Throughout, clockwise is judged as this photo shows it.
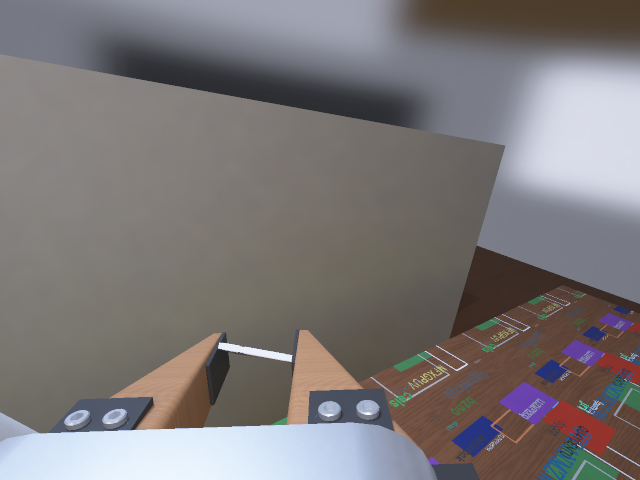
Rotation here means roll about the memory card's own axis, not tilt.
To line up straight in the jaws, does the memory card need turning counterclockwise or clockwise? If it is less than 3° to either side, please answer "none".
counterclockwise
